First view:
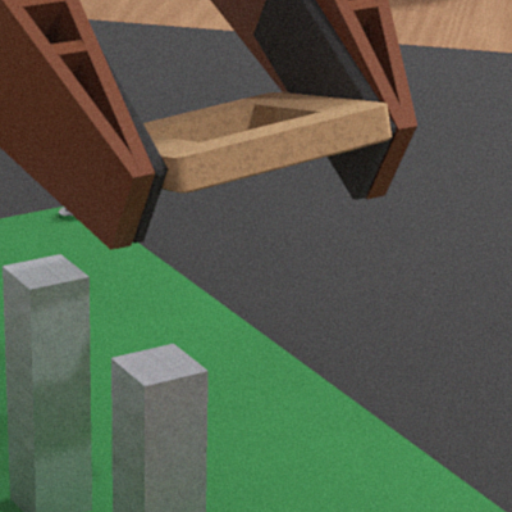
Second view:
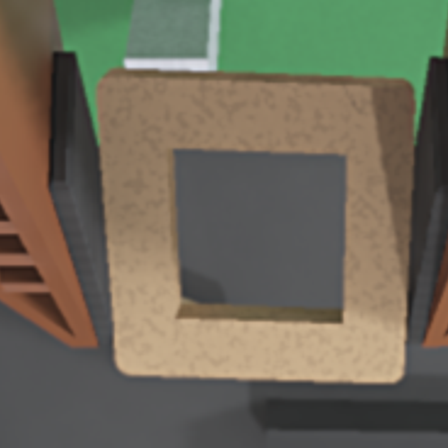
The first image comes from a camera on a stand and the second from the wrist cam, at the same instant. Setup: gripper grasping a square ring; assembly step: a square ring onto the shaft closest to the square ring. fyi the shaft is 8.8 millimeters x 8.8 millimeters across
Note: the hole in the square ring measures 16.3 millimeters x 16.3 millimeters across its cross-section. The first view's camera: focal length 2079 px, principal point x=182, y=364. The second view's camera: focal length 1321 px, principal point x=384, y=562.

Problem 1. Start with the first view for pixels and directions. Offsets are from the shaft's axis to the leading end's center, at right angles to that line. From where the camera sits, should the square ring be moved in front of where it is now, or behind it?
in front
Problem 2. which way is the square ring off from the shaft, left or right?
right
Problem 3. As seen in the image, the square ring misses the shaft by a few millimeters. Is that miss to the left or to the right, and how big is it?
To the right, 8.8 mm
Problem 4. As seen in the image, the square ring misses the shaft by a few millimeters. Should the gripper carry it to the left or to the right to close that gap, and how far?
To the left, 8.8 mm
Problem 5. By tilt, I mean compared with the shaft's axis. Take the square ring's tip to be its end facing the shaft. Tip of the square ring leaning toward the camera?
Yes
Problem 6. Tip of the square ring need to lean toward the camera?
No
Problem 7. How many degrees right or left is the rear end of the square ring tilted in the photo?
10° left.
